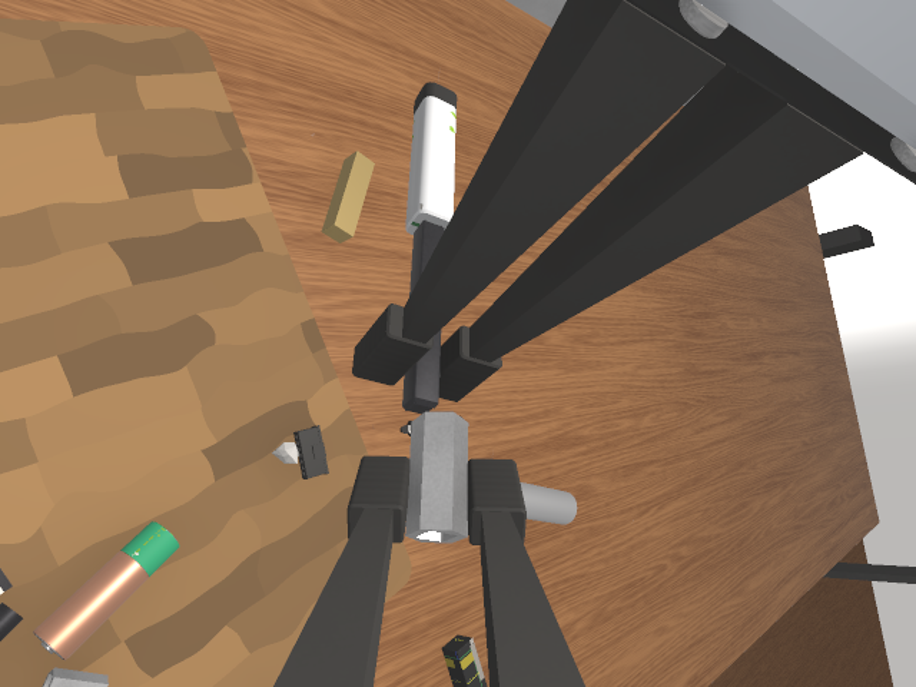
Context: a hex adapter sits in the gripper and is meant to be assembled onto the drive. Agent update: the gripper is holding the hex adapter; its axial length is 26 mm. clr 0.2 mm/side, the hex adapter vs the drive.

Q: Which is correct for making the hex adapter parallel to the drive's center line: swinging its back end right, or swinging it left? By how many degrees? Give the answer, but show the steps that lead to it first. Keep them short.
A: Leading end at [440, 421]
20 mm back along its center line: [437, 507]
If it were straight, that would be at [437, 507]
The difference has a component of 0.0 px right
At about 4.7 px/mm, that's 0.0 / 4.7 = 0.0 mm
Its back end leans asin(0.0 / 20) = 0° that way
Answer: 0 degrees
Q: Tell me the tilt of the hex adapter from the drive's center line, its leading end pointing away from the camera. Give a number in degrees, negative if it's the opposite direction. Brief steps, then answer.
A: If it were straight, the hex adapter would be seen about 67° from end-on
It's seen about 67° from end-on
Its back end leans 67 - 67 = 0°
Answer: 0
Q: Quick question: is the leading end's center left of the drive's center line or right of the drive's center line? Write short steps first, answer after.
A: Leading end at [440, 421], drive at [420, 409]
Gap along the axis ≈ 0.2 mm
Pushed straight on, it lands at [440, 420]
Its miss has a component of 20.4 px right
Scale that way ≈ 4.44 px/mm
Offset = 20.4 / 4.44 = 4.6 mm
Answer: Right
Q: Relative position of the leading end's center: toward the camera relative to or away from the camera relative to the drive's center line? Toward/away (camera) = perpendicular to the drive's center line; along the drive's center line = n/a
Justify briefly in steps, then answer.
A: Leading end at [440, 421], drive at [420, 409]
Gap along the axis ≈ 0.2 mm
Pushed straight on, it lands at [440, 420]
Its miss has a component of 10.1 px away from the camera
Scale that way ≈ 1.81 px/mm
Offset = 10.1 / 1.81 = 5.6 mm
Answer: Away
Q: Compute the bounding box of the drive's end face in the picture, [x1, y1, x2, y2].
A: [404, 402, 436, 416]
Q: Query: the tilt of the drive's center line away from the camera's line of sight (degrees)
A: 66 degrees
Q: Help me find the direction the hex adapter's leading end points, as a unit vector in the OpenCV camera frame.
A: [0.02, -0.86, 0.51]
